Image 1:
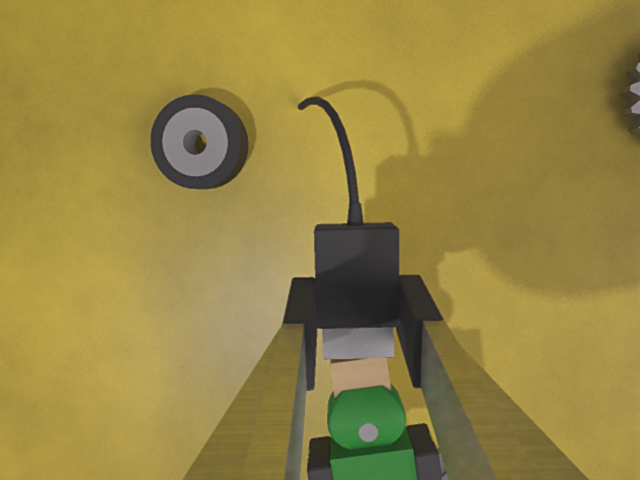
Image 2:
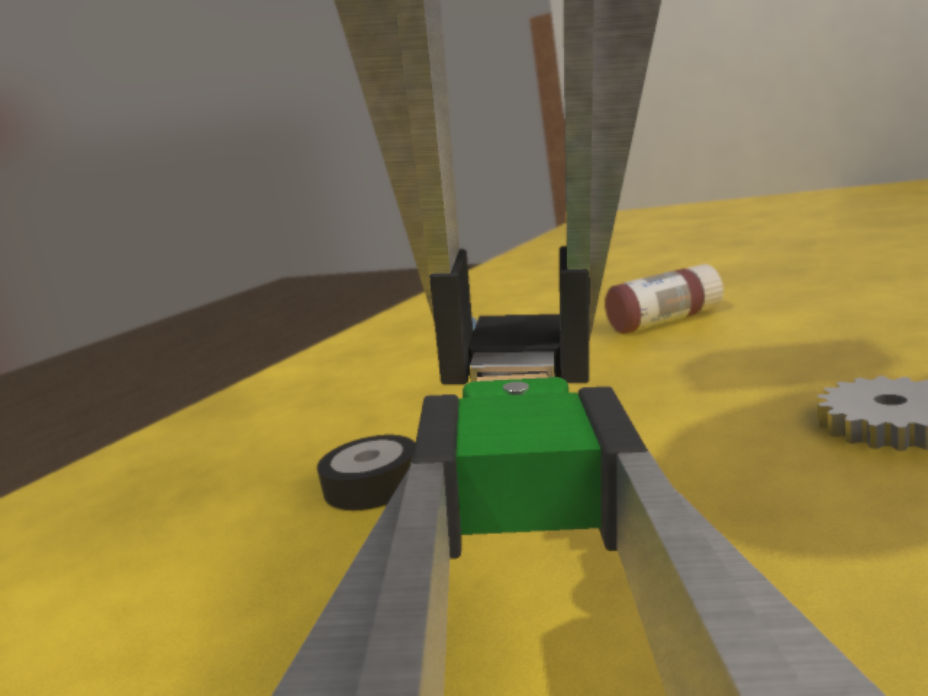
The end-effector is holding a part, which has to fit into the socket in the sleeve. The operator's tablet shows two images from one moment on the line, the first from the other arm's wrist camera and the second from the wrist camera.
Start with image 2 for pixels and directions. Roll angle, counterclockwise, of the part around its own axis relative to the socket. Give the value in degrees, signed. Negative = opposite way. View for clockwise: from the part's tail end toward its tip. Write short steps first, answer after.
Across its tip, its midline runs from [479, 387] to [544, 384]
Matched to the socket, that would run from [479, 387] to [544, 384]
So it's rolled about 0°
Final answer: 0

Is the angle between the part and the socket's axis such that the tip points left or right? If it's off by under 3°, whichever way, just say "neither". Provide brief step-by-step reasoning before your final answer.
Tip at [511, 385]
50 mm back along its center line: [528, 487]
If it were straight, that would be at [492, 500]
The difference has a component of 33.1 px right
At about 6.09 px/mm, that's 33.1 / 6.09 = 5.4 mm
Its tail end leans asin(5.4 / 50) = 6° that way, so its tip points left
Final answer: Left

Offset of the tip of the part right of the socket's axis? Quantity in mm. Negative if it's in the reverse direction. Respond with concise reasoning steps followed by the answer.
Tip at [511, 385], socket at [512, 383]
Gap along the axis ≈ 1.2 mm
Pushed straight in, it lands at [512, 383]
Its miss has a component of 0.0 px right
Scale that way ≈ 4.28 px/mm
Offset = 0.0 / 4.28 = 0.0 mm
Final answer: 0.0

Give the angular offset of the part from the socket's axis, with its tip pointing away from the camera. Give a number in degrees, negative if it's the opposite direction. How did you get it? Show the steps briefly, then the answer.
Tip at [511, 385]
50 mm back along its center line: [528, 487]
If it were straight, that would be at [492, 500]
The difference has a component of 18.2 px closer to the camera
At about 5.3 px/mm, that's 18.2 / 5.3 = 3.4 mm
Its tail end leans asin(3.4 / 50) = 4° that way, so its tip points farther from the camera
Final answer: 4
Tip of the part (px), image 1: [357, 356]
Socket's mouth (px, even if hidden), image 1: [357, 353]
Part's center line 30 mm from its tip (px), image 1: [371, 456]
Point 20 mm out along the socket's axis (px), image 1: [358, 419]
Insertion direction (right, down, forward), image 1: [-0.02, -0.99, -0.13]
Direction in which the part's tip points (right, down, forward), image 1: [-0.14, -0.99, -0.08]
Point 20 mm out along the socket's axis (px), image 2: [506, 419]
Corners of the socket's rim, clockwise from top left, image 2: [476, 372], [547, 371], [547, 394], [478, 395]
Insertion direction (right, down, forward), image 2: [0.11, -0.32, 0.94]
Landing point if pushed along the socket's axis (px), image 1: [357, 352]

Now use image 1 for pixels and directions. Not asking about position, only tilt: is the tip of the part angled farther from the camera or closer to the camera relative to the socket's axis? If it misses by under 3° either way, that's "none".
none

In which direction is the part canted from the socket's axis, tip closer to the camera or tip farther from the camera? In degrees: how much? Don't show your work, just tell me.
Farther, 2°

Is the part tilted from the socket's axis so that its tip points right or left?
Left

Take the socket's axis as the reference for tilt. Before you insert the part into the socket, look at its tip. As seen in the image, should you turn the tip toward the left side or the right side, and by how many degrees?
The right side, 7 degrees
